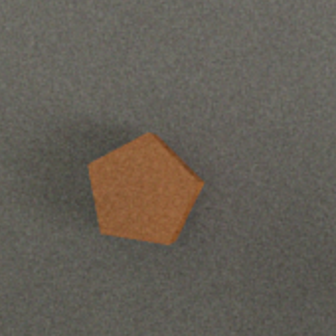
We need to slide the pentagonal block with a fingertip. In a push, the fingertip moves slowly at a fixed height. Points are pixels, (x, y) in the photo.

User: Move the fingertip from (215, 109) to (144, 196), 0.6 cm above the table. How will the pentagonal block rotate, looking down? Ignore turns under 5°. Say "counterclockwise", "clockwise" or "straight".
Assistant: straight
